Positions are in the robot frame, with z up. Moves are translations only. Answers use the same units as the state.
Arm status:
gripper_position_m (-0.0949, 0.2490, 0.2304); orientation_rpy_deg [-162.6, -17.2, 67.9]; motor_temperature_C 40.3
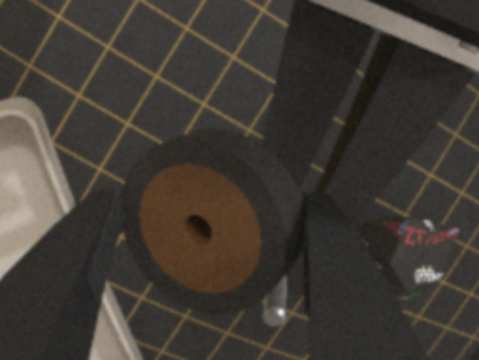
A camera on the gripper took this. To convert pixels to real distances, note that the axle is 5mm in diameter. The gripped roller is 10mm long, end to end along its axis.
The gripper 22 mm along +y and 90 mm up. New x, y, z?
(-0.0949, 0.2710, 0.3204)
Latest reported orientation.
[-162.6, -17.2, 67.9]
